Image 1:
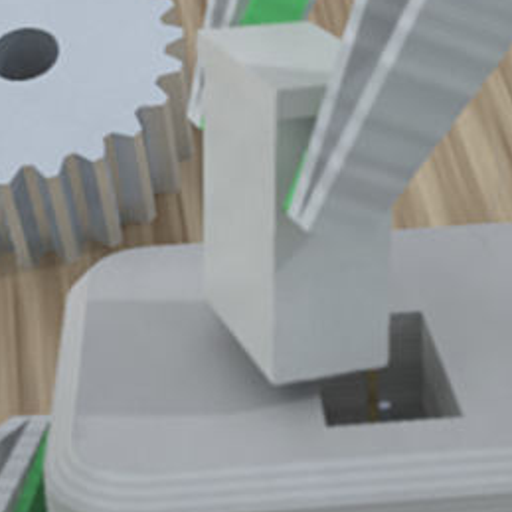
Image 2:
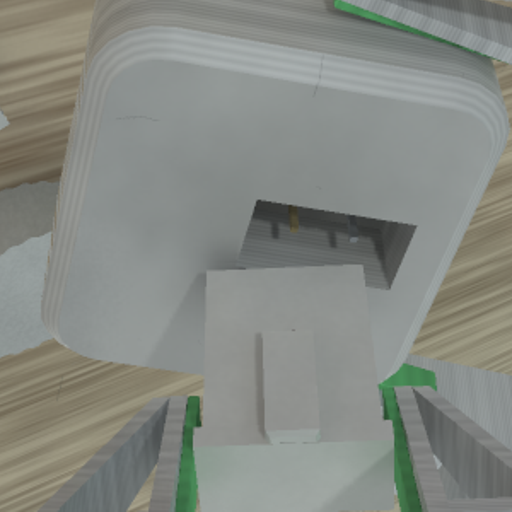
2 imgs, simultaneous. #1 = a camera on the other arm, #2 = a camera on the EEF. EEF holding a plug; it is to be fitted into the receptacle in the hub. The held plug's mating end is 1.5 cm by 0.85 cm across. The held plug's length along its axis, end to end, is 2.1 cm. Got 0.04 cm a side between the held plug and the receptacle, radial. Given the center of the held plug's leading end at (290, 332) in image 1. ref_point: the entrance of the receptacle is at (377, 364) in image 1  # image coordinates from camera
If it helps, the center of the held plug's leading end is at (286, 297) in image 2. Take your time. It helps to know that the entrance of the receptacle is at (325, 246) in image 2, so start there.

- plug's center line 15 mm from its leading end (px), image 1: (293, 135)
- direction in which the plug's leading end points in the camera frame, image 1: [-0.01, 0.98, 0.20]
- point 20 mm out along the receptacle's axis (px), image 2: (341, 420)
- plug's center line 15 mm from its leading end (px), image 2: (292, 420)
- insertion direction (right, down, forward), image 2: [0.01, -0.58, 0.81]
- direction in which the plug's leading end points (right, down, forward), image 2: [0.02, -0.54, 0.84]
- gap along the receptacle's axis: 1.8 mm
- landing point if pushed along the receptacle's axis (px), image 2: (285, 283)
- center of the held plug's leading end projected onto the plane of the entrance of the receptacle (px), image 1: (291, 354)

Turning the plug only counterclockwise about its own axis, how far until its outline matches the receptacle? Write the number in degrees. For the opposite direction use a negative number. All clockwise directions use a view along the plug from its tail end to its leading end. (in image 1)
-16.3

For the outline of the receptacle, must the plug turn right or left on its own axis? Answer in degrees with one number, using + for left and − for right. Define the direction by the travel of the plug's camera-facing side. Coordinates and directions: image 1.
+16.3

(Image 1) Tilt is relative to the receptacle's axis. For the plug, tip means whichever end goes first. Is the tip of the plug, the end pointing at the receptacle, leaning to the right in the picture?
No

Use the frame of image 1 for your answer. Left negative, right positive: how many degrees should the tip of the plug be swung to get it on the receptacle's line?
3.0°

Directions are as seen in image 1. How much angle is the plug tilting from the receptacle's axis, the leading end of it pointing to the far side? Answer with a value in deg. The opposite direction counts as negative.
-1.4

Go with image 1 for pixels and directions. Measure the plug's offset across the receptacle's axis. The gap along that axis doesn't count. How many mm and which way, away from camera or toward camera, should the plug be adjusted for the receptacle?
1.9 mm toward the camera.

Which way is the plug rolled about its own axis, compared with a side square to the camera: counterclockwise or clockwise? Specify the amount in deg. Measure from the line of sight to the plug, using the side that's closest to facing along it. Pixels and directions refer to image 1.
21.8° counterclockwise

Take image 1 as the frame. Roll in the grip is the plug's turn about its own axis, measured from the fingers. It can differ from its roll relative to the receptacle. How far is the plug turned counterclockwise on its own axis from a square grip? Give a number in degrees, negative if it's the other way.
0.0
